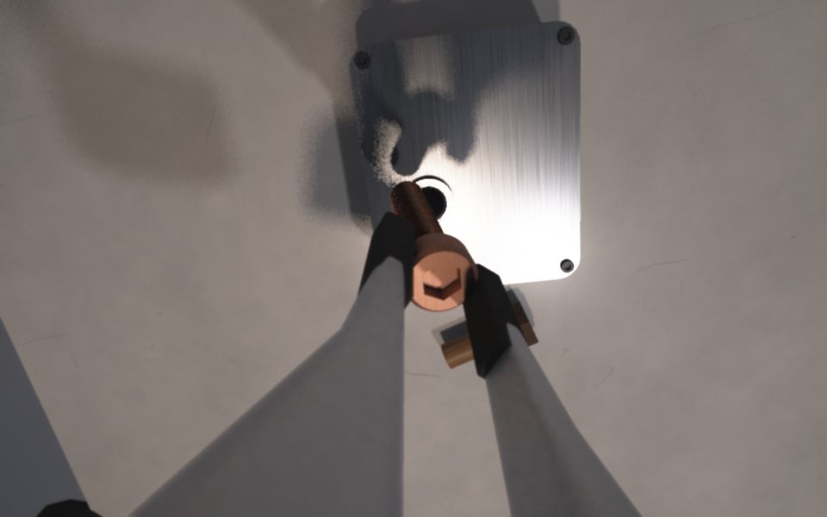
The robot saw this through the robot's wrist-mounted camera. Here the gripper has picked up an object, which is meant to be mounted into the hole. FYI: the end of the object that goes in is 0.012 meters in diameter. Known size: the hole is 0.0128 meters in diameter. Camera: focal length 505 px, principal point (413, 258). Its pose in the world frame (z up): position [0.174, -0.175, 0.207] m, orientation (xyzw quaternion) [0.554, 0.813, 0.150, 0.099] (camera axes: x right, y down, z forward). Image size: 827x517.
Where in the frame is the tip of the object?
(406, 196)
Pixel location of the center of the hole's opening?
(428, 204)
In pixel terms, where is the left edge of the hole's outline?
(412, 204)
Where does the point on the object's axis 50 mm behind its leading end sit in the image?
(432, 258)
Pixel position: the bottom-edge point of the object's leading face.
(406, 211)
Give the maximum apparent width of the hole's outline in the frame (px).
32 px
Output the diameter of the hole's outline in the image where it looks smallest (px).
31 px
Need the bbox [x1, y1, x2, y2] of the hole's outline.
[412, 188, 444, 219]
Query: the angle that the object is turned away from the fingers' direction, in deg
10°
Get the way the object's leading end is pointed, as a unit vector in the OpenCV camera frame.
[-0.15, -0.44, 0.89]
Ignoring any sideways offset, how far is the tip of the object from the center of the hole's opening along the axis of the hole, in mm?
Unclear when looking along the axis: probably 18 to 39 mm. A side view would help.
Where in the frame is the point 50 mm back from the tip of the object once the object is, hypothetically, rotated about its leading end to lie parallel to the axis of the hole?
(404, 242)
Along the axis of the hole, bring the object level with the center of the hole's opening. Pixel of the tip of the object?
(406, 183)
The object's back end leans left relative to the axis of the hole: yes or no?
no
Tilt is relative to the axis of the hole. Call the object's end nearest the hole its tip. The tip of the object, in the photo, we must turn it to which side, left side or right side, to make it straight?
right
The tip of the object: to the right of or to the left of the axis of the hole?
left
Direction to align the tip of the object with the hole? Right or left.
right
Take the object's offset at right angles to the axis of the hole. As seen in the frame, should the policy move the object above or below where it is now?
Below
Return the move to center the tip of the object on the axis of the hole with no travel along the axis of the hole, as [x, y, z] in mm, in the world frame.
[4.6, 11.1, 0.0]
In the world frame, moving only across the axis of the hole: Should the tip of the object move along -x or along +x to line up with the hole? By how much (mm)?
+x, 4.6 mm
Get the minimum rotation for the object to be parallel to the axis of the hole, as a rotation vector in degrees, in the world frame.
[10, -2, 0]
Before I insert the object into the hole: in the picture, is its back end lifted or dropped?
Dropped
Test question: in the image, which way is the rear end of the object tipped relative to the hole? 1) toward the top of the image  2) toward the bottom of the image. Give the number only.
2
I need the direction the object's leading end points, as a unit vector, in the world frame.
[-0.04, -0.17, -0.98]
